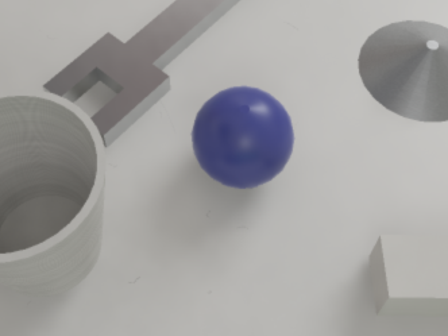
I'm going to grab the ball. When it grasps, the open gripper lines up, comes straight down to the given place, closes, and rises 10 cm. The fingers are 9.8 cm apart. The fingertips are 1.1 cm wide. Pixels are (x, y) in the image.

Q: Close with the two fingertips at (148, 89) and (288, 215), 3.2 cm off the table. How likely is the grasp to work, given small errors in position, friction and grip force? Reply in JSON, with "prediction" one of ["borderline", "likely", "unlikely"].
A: {"prediction": "borderline"}
